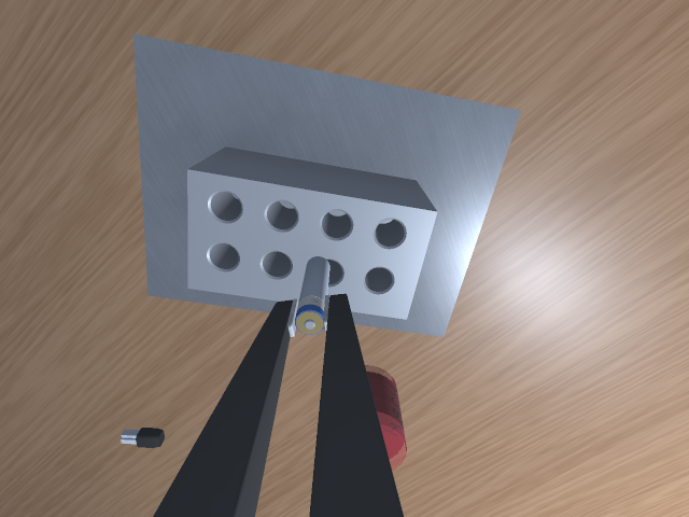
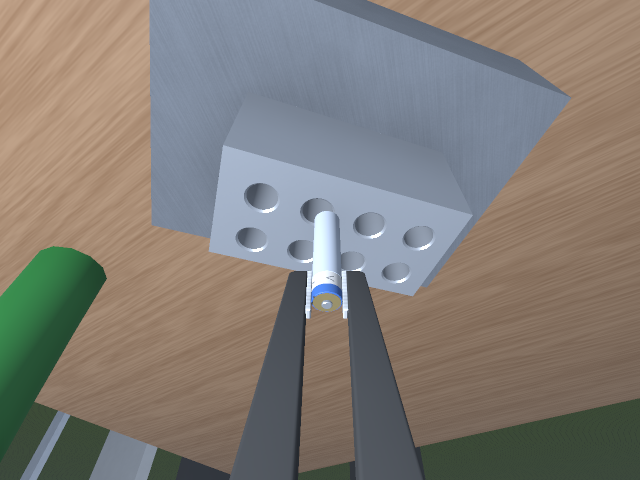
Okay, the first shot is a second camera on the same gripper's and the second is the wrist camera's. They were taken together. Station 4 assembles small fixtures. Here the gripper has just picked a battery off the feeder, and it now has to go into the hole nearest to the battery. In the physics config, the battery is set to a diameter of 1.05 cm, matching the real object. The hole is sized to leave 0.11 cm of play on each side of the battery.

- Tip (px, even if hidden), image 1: [318, 266]
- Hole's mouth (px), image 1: [328, 273]
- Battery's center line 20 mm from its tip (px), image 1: [314, 288]
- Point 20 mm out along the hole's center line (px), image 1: [326, 295]
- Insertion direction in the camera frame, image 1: [-0.02, -0.43, 0.90]
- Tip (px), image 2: [326, 220]
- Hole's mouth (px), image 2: [317, 212]
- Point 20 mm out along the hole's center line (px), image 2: [316, 244]
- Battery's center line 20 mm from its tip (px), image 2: [326, 253]
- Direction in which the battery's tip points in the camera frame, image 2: [0.00, -0.67, 0.74]
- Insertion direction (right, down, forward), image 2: [0.00, -0.67, 0.74]
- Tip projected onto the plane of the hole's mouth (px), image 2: [326, 220]
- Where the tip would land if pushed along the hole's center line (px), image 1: [318, 266]
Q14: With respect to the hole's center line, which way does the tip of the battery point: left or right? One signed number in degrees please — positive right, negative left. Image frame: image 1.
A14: 0
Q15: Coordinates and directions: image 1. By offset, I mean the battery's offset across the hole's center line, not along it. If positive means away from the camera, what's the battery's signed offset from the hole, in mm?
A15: -2.8 mm
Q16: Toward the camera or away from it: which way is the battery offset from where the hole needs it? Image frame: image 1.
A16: Toward
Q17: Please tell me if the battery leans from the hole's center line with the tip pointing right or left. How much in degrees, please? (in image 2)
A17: 0 degrees
